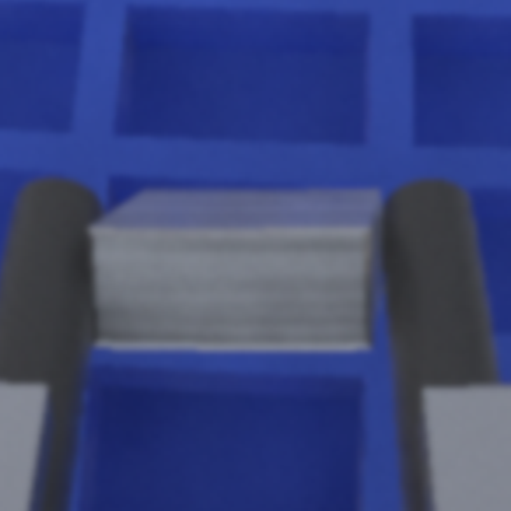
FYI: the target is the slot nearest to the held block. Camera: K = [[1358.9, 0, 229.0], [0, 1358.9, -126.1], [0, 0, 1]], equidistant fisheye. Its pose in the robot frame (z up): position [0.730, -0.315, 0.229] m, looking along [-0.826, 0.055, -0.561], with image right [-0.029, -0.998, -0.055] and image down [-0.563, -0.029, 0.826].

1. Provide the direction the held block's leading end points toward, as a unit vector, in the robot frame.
[-0.87, -0.09, -0.49]
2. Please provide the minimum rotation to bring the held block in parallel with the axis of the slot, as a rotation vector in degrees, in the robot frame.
[0, 29, -6]
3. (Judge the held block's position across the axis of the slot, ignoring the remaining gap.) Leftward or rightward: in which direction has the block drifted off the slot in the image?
Rightward
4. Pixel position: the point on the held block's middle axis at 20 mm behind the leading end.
(231, 286)
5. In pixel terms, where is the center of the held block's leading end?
(262, 240)
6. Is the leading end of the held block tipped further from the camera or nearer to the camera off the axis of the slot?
Further
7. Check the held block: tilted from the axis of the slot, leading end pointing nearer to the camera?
No
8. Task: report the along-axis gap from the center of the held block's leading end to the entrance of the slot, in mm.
23.9 mm
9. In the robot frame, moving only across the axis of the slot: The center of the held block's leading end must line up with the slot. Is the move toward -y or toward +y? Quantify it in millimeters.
+y, 3.5 mm
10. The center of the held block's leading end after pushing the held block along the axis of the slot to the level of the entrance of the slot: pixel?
(264, 311)
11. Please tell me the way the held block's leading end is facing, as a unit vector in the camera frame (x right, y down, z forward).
[0.14, 0.09, 0.99]
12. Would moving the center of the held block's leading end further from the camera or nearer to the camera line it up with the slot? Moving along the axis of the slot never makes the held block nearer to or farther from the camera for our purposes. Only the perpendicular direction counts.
Further
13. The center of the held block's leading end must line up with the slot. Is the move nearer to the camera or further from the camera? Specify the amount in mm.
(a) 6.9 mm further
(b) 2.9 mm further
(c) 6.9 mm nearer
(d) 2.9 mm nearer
a
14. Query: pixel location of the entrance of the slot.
(234, 253)
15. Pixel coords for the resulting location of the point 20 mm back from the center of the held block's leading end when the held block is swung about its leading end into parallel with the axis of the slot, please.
(261, 158)
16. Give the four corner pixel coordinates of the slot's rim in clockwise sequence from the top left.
(108, 174), (370, 184), (367, 332), (94, 320)
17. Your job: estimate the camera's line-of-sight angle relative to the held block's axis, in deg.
12.4°
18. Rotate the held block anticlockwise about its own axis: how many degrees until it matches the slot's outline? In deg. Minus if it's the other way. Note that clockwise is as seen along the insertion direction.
-2.3
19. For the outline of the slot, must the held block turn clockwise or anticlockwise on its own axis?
Clockwise
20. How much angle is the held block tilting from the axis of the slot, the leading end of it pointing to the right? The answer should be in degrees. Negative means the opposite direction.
8.1
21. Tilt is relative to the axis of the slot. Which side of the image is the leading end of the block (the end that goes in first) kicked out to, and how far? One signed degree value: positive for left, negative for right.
-8.1°
